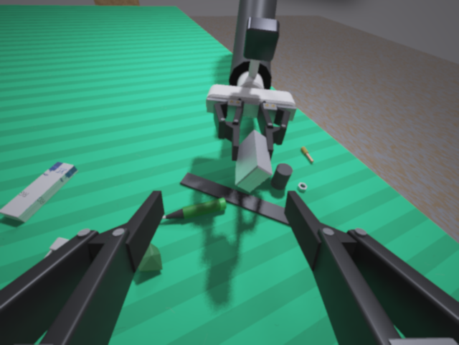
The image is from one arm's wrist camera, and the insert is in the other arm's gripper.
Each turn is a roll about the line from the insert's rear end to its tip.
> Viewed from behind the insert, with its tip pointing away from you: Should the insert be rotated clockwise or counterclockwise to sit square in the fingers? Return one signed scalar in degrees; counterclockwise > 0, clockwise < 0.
-32
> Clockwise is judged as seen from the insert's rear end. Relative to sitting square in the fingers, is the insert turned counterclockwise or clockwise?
counterclockwise
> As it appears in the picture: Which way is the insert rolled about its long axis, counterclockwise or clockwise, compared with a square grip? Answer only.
clockwise
